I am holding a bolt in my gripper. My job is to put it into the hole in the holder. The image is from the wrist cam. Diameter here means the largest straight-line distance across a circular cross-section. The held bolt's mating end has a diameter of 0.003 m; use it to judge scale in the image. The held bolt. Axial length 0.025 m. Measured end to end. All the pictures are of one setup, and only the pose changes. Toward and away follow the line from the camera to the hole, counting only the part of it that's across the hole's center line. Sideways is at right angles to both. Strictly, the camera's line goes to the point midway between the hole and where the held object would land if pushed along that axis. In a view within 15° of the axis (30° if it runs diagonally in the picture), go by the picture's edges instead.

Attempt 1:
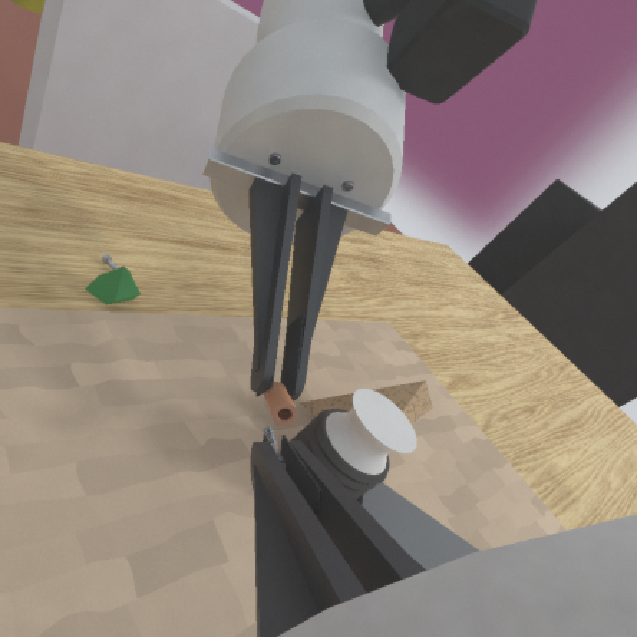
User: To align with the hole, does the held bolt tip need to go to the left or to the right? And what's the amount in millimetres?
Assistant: right, 7 mm
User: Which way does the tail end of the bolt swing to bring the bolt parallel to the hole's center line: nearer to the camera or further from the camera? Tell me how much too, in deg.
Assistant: further, 2°
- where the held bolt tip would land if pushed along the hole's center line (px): (263, 416)

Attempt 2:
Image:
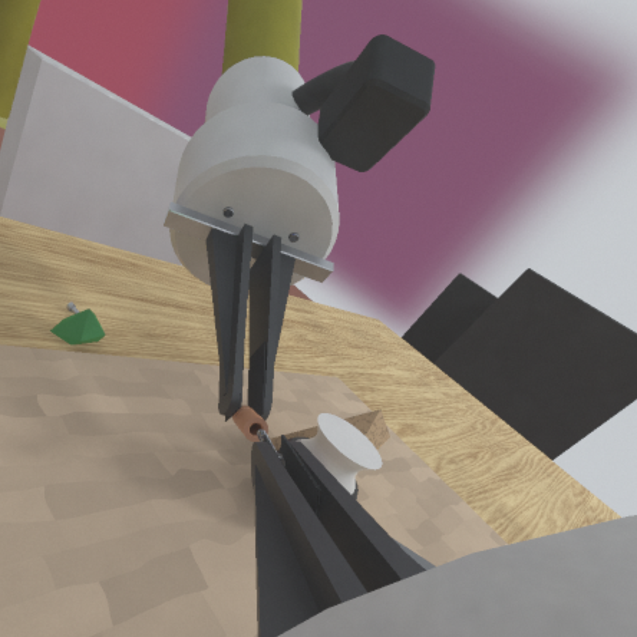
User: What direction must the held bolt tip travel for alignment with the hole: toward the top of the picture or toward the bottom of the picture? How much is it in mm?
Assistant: down, 1 mm
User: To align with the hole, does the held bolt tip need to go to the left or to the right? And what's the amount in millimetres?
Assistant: right, 1 mm
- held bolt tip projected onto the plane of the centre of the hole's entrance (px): (253, 425)

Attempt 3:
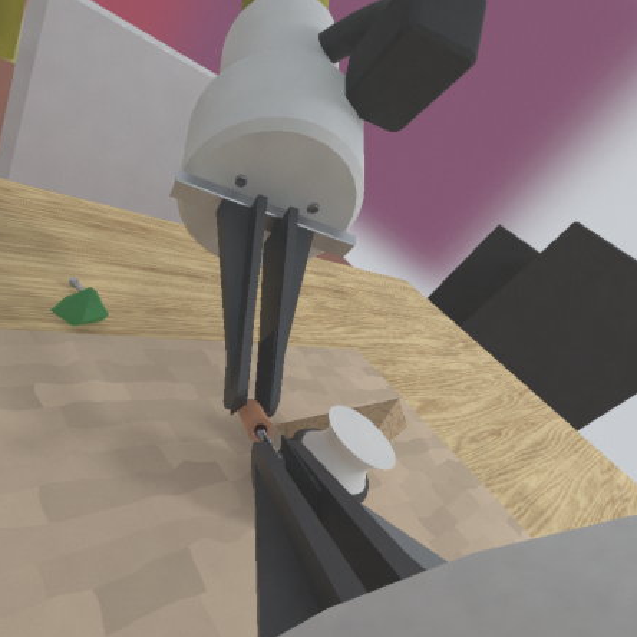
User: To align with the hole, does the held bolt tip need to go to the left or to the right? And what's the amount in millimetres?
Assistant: 0 mm
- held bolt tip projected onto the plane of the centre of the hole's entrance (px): (259, 430)

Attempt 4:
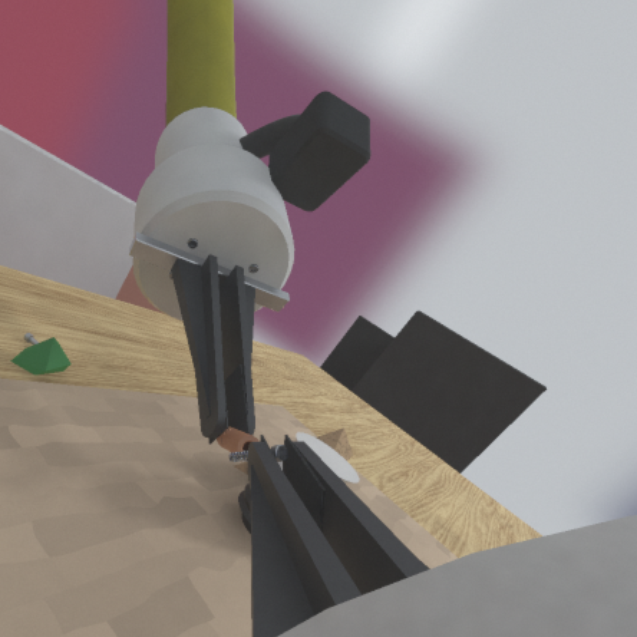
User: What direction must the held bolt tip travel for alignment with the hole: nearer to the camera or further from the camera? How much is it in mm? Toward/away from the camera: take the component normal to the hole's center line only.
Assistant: further, 8 mm
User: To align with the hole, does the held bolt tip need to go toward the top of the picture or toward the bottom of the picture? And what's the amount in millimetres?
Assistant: up, 5 mm
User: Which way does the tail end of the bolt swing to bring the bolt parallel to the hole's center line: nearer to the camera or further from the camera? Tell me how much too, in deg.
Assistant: nearer, 6°
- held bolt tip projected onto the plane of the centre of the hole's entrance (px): (223, 451)

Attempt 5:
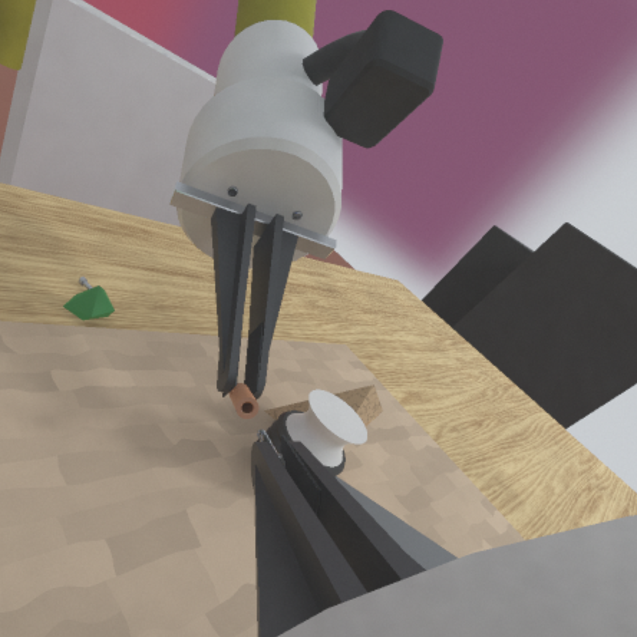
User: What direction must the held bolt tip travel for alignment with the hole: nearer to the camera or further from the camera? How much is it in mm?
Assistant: 0 mm
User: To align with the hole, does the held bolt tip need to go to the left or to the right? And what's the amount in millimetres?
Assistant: 0 mm
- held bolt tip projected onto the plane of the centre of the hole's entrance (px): (247, 408)

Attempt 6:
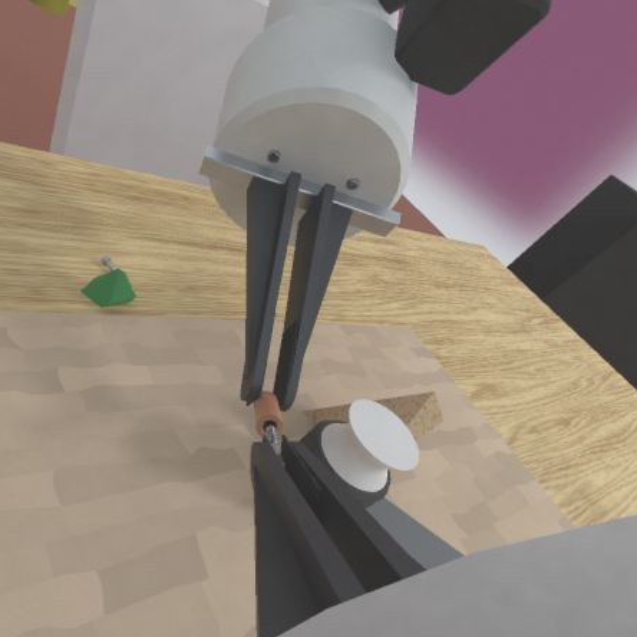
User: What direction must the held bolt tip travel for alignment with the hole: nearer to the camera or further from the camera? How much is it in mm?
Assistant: 0 mm
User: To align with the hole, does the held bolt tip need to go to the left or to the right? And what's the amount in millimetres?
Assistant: 0 mm
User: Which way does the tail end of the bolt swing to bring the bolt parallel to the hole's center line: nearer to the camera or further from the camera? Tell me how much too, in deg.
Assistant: 0°
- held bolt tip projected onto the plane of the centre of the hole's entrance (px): (270, 427)

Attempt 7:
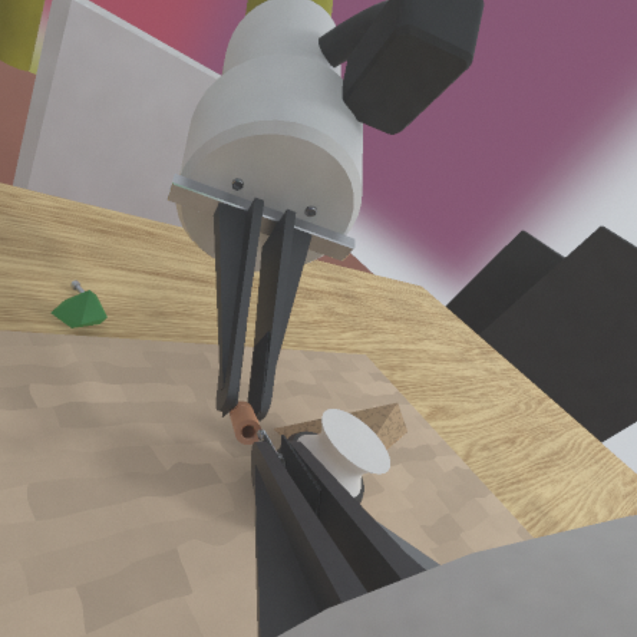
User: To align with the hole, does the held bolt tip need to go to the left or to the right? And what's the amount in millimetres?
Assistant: left, 4 mm
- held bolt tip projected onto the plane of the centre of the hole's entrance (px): (260, 431)

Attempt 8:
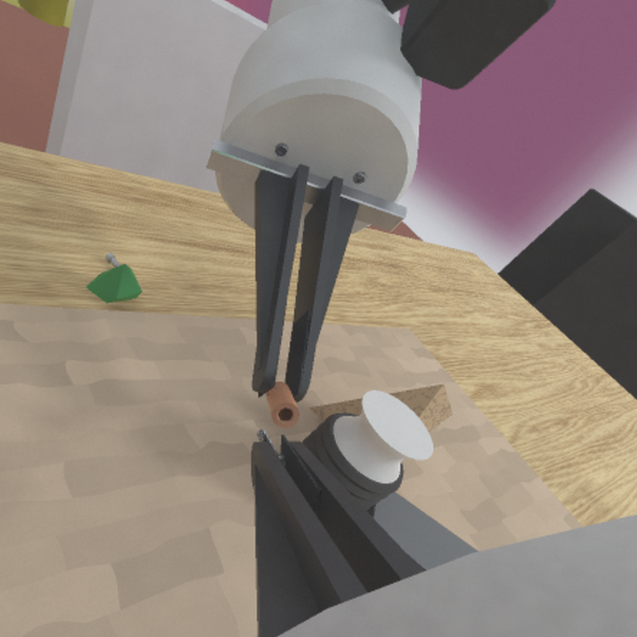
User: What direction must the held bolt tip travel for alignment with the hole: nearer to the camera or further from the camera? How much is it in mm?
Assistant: nearer, 3 mm
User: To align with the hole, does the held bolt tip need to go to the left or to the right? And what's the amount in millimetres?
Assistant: right, 9 mm
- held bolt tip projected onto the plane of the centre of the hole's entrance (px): (260, 431)
